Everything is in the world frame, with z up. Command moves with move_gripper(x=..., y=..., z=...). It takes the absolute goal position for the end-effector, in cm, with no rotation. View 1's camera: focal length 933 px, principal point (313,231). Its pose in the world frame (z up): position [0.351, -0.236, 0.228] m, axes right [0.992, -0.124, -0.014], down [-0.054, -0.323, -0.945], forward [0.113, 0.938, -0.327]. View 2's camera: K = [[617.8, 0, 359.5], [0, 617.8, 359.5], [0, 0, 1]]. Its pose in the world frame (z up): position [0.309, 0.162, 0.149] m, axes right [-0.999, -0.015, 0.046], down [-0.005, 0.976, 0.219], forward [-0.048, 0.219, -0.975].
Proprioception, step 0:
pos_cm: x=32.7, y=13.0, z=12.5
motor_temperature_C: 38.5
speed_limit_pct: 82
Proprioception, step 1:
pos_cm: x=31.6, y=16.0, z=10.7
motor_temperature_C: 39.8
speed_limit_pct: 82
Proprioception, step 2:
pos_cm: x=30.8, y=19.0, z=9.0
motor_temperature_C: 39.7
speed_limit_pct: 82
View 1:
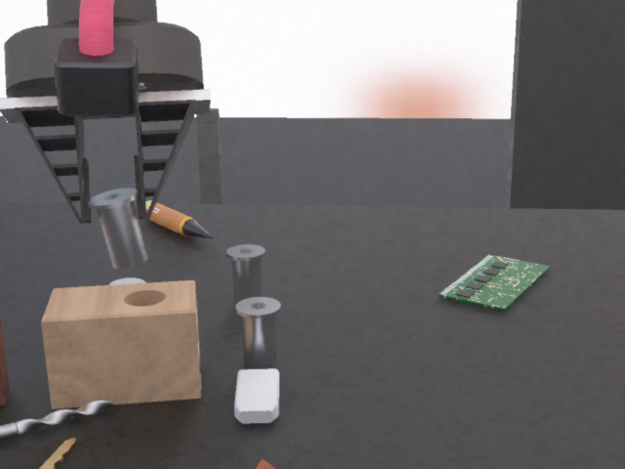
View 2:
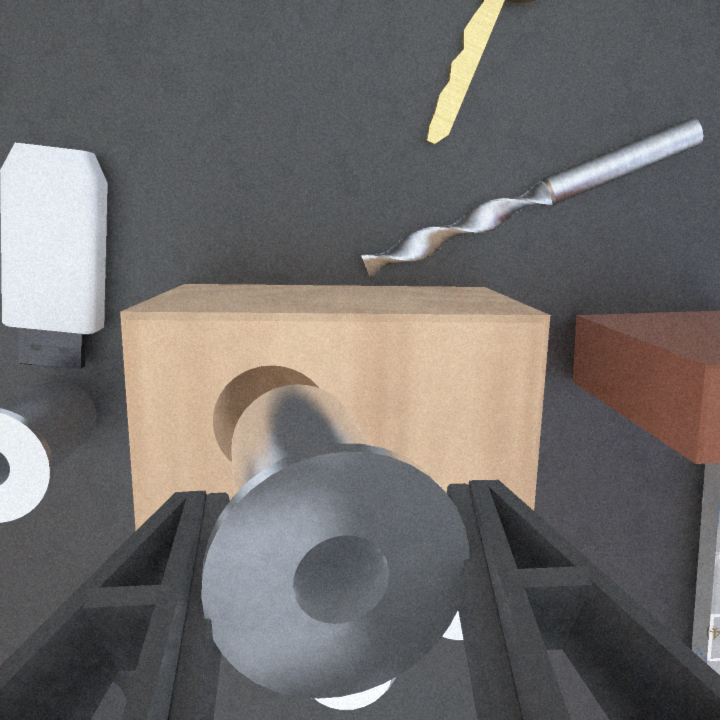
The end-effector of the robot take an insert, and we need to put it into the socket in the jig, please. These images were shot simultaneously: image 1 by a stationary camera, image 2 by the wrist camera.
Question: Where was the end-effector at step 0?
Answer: x=32.7, y=13.0, z=12.5
